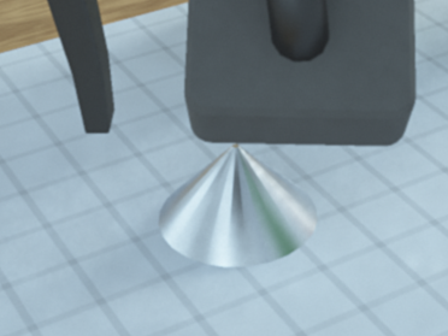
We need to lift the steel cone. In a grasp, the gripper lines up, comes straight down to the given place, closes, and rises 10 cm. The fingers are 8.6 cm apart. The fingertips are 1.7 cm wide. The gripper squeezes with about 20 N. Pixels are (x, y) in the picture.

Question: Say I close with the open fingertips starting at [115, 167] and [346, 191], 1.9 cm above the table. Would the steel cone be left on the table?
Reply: Yes.
